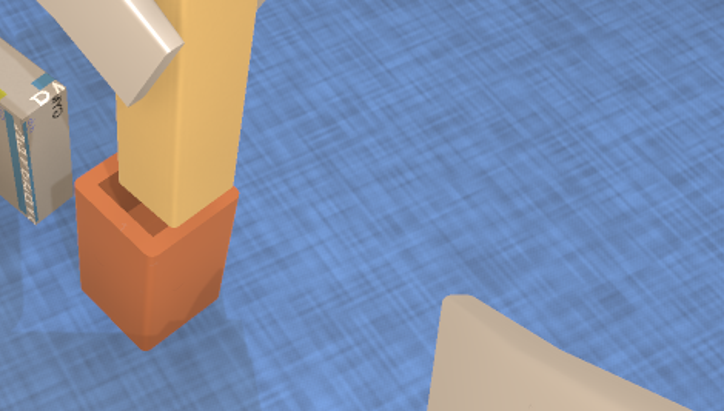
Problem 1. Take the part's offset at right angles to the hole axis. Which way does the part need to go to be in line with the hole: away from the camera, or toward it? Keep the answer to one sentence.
It needs to go away from the camera.
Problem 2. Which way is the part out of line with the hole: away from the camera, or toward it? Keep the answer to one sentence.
It is out of line toward the camera.
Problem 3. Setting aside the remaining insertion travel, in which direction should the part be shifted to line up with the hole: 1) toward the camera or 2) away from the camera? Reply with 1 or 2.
2
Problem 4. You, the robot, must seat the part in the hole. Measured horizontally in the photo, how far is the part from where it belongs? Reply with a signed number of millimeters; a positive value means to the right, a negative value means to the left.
+5 mm
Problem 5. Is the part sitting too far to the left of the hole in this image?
No
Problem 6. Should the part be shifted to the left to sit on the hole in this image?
Yes
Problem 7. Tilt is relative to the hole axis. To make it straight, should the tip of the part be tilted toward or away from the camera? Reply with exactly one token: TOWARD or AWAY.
AWAY
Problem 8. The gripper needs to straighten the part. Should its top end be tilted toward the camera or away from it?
toward
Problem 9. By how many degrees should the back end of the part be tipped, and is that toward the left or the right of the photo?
2°, toward the right.
